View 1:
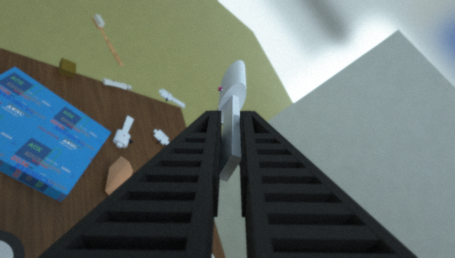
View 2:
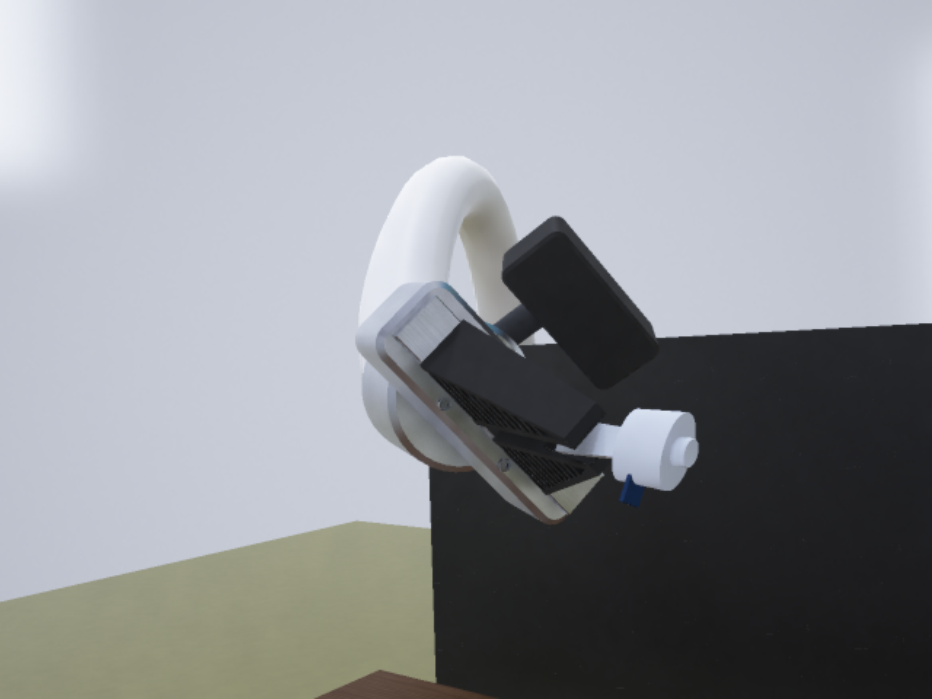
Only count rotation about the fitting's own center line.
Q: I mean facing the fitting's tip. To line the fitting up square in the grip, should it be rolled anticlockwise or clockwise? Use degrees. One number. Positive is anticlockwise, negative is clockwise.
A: -23.1

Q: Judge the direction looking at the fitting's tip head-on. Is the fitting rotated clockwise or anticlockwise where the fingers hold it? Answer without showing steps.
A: Anticlockwise

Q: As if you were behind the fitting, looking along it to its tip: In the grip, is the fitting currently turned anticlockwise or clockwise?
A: Clockwise

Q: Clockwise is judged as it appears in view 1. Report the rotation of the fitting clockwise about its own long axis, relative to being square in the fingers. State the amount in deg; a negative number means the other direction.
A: 23.1
